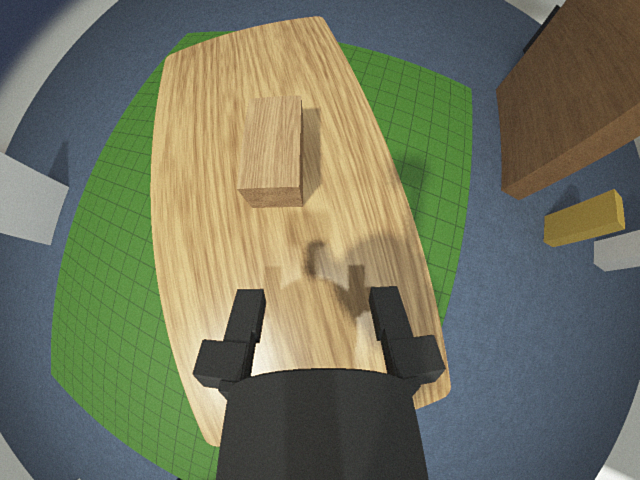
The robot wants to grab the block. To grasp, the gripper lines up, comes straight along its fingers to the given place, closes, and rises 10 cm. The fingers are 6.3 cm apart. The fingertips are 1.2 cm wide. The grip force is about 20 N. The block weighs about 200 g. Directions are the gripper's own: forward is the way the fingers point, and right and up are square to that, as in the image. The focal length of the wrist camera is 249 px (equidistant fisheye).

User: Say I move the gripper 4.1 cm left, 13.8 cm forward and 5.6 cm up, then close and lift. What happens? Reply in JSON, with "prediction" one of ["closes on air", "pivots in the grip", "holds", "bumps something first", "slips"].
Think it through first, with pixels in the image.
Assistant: Open fingertips: (241, 148) and (304, 144)
Their height above the table: 4.5 cm
Way in: clear.
The fingers overlap it by 2.2 cm from their tips.
Width at the pads: 5.4 cm
Once gripped, the pads press on it head-on.
Weight: about 200 g
Center of mass: (275, 151)
The pads can hold that.
Answer: {"prediction": "holds"}
